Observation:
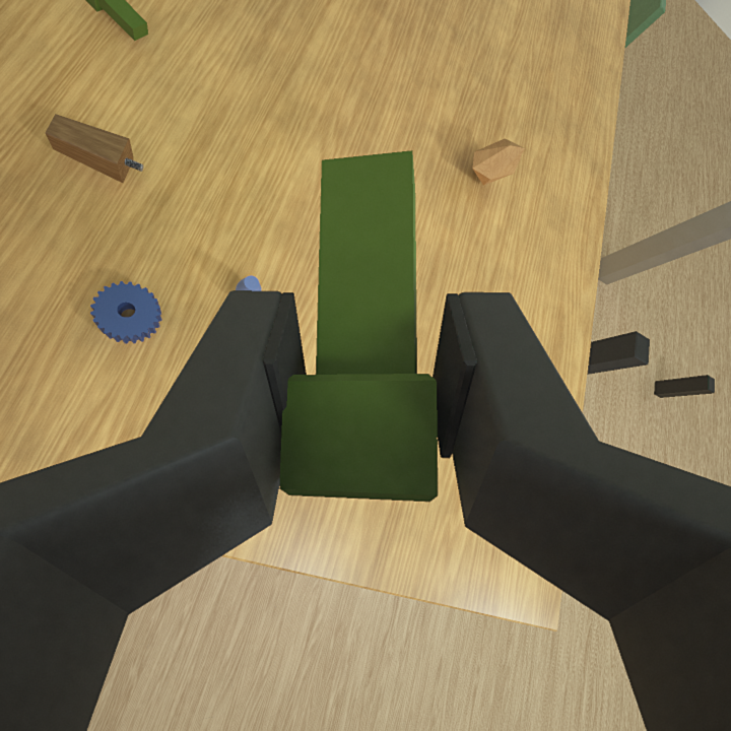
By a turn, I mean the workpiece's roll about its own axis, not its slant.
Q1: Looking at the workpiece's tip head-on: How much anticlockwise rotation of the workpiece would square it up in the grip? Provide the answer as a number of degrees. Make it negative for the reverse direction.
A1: 9.2
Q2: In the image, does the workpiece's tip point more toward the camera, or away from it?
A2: away
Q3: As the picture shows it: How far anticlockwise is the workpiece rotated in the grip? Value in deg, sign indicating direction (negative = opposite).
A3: 9.2
